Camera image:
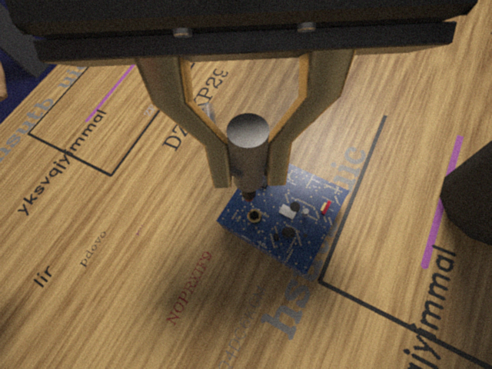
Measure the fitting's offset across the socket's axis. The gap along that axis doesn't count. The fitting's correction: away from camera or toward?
Toward the camera.

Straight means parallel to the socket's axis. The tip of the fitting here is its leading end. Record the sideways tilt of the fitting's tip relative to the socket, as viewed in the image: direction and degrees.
Left, 8°
